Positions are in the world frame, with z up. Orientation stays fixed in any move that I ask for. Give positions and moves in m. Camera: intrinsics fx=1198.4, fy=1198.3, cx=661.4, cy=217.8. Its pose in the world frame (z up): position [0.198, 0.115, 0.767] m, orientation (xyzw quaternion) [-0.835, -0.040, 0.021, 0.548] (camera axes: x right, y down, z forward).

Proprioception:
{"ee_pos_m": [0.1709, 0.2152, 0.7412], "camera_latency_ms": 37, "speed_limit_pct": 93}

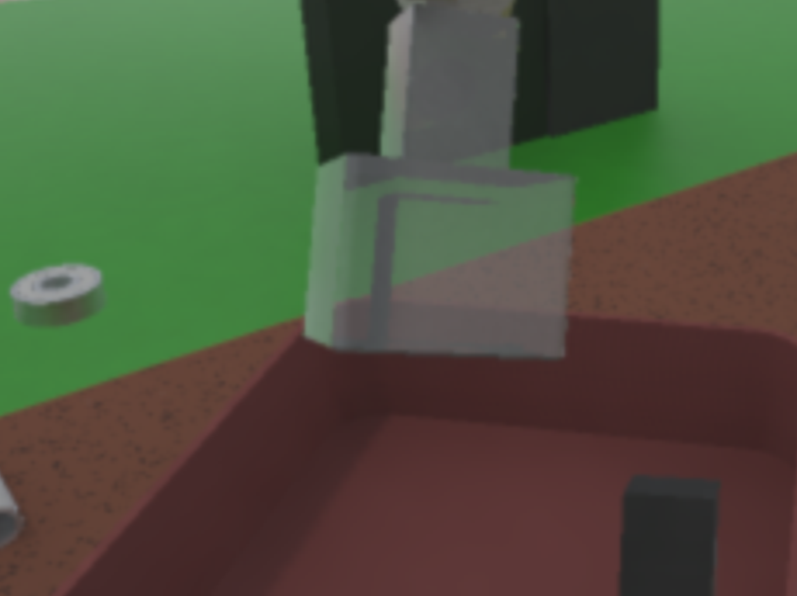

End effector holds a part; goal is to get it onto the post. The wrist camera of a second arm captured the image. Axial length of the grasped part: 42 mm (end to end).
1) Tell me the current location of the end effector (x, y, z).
[0.1709, 0.2152, 0.7412]
